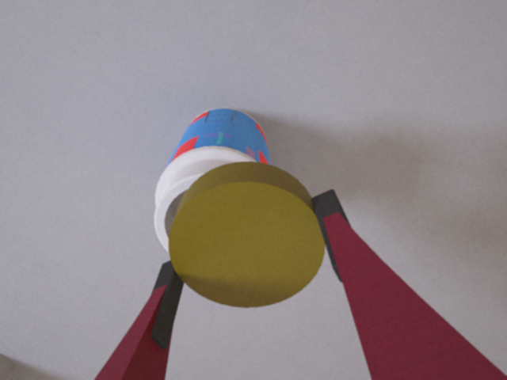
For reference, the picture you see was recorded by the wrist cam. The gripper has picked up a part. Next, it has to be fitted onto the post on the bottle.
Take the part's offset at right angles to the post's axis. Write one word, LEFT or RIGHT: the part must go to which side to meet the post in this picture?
LEFT
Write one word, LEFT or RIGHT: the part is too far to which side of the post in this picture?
RIGHT
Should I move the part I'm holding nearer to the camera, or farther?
I should move it farther.
